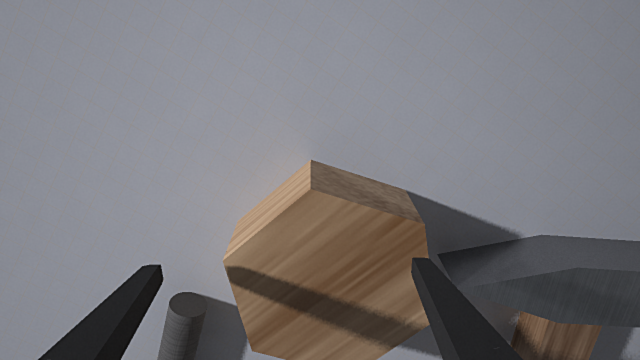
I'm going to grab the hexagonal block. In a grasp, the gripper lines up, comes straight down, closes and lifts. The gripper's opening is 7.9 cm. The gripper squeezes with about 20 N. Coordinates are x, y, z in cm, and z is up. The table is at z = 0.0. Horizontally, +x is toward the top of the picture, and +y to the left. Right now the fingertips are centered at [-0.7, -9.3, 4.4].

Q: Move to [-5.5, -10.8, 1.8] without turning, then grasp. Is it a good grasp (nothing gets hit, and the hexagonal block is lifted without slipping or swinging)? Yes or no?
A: No

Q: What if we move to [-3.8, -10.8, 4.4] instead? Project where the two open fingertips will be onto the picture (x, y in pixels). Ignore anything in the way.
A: [219, 346] and [448, 340]
